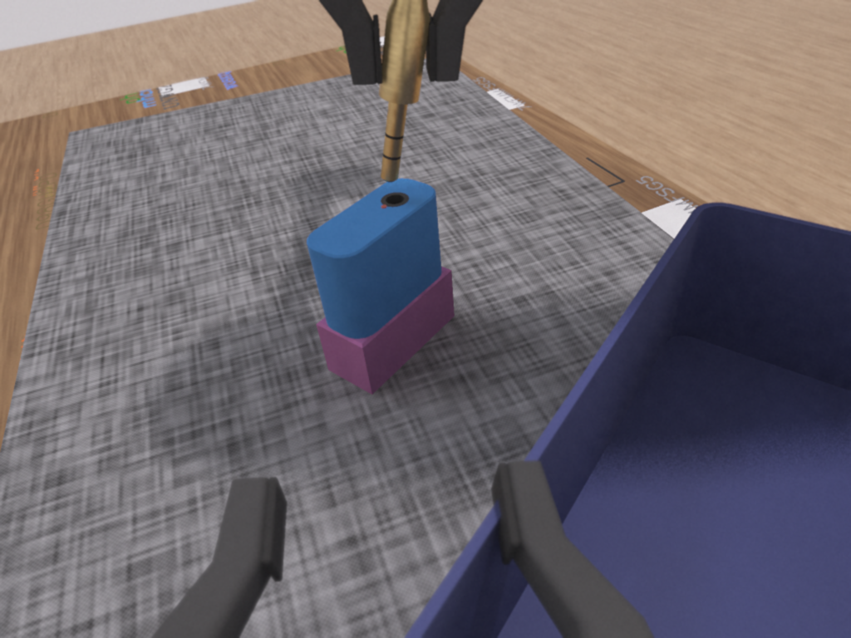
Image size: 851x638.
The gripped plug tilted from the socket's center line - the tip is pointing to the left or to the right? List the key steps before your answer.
Tip at [389, 179]
50 mm back along its center line: [406, 31]
If it were straight, that would be at [369, 31]
The difference has a component of 36.7 px to the right
At about 3.28 px/mm, that's 36.7 / 3.28 = 11.2 mm
Its top leans asin(11.2 / 50) = 13° that way, so its tip points to the left
Answer: left
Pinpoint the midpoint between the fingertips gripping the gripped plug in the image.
[404, 75]
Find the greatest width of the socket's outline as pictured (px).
18
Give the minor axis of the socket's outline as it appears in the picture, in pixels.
9
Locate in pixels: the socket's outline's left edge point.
[385, 200]
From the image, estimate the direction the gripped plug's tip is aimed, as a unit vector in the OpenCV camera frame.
[-0.15, 0.75, 0.64]
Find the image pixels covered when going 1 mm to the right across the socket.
2.7
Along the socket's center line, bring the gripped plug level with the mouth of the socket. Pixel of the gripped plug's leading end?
[391, 200]
